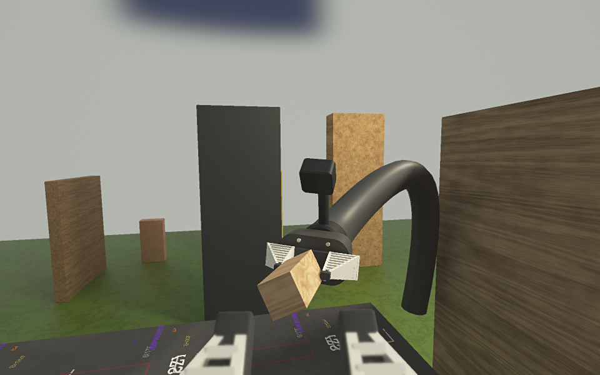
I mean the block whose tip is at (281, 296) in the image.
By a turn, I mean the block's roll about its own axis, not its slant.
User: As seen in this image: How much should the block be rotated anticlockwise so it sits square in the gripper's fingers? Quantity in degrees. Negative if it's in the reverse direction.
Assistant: -31

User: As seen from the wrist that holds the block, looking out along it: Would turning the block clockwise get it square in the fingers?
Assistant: no

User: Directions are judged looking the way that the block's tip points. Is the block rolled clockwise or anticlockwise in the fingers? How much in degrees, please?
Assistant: clockwise, 31°

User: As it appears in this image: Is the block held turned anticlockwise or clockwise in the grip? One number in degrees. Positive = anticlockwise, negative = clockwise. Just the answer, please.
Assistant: +31
